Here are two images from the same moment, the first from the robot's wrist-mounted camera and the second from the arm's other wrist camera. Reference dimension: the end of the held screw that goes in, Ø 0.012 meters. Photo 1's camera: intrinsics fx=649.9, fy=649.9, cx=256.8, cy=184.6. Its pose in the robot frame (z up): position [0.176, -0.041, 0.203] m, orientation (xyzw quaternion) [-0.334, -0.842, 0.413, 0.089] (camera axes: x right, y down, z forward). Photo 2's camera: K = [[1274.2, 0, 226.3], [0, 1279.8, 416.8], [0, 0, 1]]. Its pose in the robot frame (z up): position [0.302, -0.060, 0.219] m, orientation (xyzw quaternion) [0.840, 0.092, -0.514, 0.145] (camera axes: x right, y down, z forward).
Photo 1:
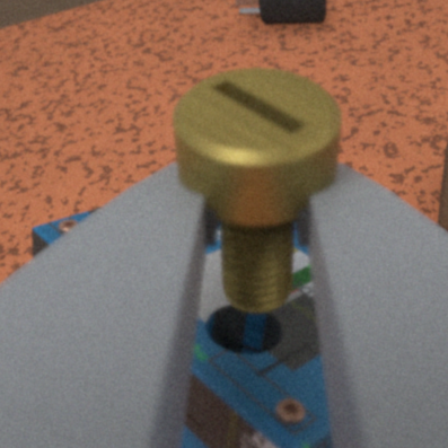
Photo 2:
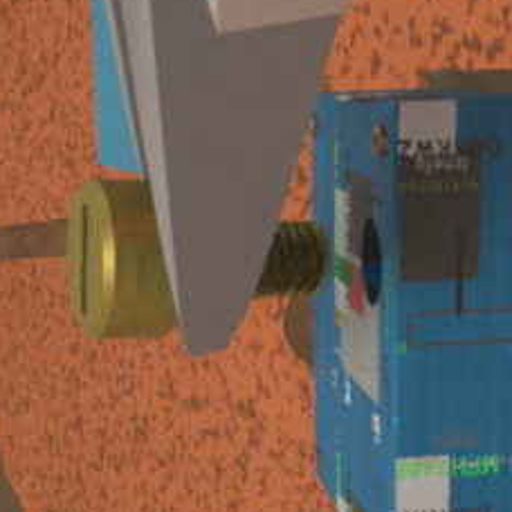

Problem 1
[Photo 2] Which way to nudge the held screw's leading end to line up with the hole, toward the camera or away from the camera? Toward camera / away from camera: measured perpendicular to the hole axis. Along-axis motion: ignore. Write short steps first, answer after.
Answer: Photo 2: tip at (314, 258), hole at (371, 262)
Photo 1: tip at (257, 288), hole at (244, 328)
Let g be the gap along the axis, d the offset away from photo 2's camera, and s the offset downward in photo 2
s ≈ -1.0 mm
In photo 2 it looks 8.6 mm out along the axis: 0.97 g + 0.23 d = 8.6
In photo 1 it looks 1.2 mm across the axis (right is positive): 0.53 d - 0.85 s = 1.2
Solving: g = 8.7 mm, d = 0.7 mm
So: Toward
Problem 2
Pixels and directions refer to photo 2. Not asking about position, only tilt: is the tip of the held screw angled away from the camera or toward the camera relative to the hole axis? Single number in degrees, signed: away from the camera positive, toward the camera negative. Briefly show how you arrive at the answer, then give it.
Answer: If it were straight, the held screw would be seen about 79° from end-on
It's seen about 65° from end-on
Its back end leans 79 - 65 = 14° toward the camera, so its tip points away from the camera
So: 14
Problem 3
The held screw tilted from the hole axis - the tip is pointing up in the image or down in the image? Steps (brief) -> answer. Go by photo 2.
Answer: Tip at (314, 258)
30 mm back along its center line: (126, 259)
If it were straight, that would be at (118, 268)
The difference has a component of 8.0 px up in the image
At about 6.85 px/mm, that's 8.0 / 6.85 = 1.2 mm
Its back end leans asin(1.2 / 30) = 2° that way, so its tip points down in the image
So: Down
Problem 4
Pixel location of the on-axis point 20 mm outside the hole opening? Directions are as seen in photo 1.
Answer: (258, 229)
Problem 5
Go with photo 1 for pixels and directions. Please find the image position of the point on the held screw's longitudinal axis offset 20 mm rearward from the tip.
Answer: (257, 198)
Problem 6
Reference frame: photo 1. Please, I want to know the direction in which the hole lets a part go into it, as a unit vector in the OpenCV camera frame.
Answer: [-0.12, 0.89, 0.44]
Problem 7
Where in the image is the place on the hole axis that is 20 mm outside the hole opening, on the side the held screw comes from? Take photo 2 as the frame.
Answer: (242, 268)
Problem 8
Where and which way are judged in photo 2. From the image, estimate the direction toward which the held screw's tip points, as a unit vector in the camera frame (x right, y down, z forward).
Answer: [0.93, -0.05, 0.36]
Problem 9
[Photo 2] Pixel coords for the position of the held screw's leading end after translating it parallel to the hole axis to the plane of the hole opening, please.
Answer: (369, 255)
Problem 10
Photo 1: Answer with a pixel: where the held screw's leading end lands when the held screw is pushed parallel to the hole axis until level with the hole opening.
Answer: (251, 328)
